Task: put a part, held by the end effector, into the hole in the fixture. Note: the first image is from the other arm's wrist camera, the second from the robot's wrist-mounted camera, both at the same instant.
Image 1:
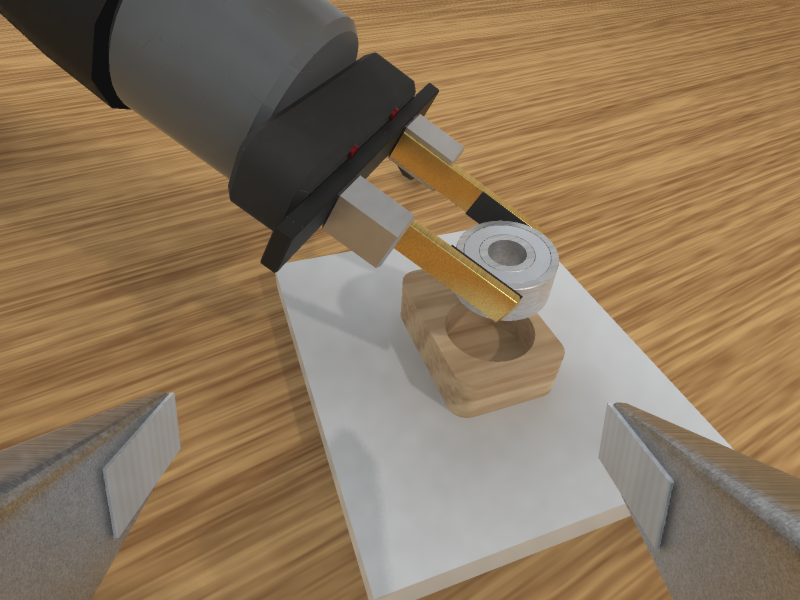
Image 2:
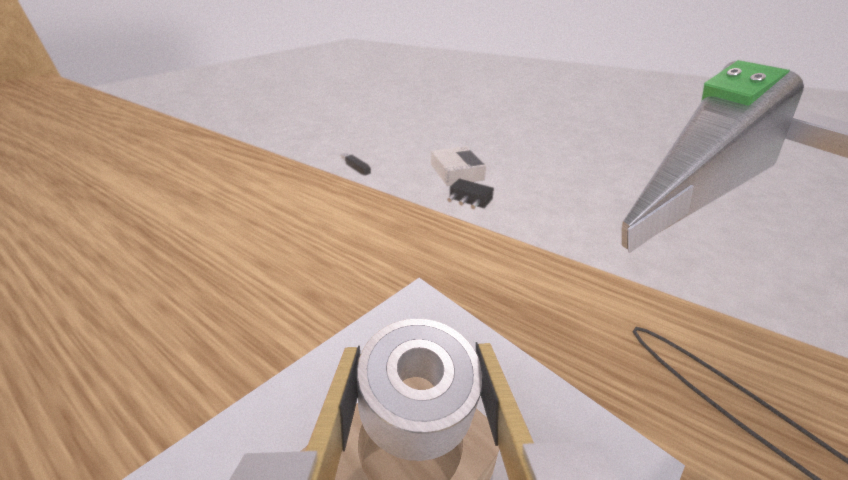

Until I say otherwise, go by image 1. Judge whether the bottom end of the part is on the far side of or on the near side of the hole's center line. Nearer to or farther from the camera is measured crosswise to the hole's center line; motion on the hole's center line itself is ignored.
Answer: near side
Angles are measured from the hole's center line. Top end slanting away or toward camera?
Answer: toward
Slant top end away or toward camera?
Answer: away
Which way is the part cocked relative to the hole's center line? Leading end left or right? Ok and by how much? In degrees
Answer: 1° right
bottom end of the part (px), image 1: x=500, y=284
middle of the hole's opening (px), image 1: x=489, y=327
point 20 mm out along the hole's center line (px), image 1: x=497, y=292
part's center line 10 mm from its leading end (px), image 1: x=504, y=265
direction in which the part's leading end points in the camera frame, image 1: [-0.01, 0.68, 0.74]
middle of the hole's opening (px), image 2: x=410, y=438
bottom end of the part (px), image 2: x=416, y=397
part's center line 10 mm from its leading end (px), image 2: x=418, y=380
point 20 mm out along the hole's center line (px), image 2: x=408, y=410
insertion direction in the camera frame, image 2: [0.01, 0.81, 0.59]
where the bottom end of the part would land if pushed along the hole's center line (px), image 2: x=417, y=435
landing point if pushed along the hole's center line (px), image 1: x=489, y=332
